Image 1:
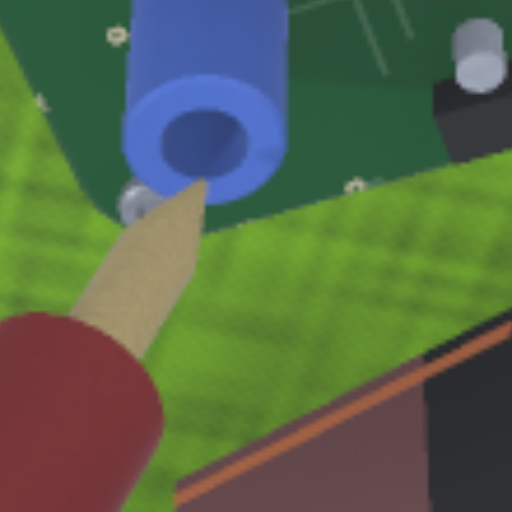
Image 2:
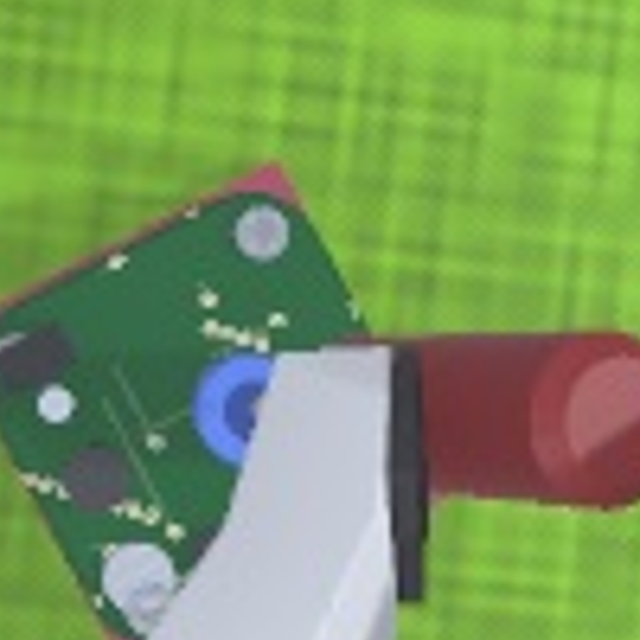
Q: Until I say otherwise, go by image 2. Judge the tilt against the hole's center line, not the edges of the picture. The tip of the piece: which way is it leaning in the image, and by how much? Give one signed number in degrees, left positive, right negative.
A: 19.7°
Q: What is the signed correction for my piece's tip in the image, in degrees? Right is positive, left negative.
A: 19.7°
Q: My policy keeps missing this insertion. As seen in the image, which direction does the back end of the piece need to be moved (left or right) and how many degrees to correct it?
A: Left, 19.7 degrees
